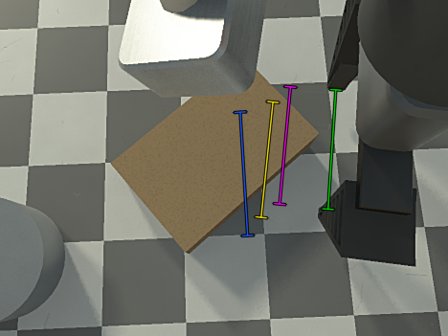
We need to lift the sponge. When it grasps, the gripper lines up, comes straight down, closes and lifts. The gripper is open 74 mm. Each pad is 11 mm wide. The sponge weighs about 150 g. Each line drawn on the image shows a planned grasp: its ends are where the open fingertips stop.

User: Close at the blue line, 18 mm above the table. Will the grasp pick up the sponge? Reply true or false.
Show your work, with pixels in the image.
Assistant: Open fingertips: (240, 112) and (247, 235)
Way in: a finger hits the sponge at (249, 105).
Answer: false
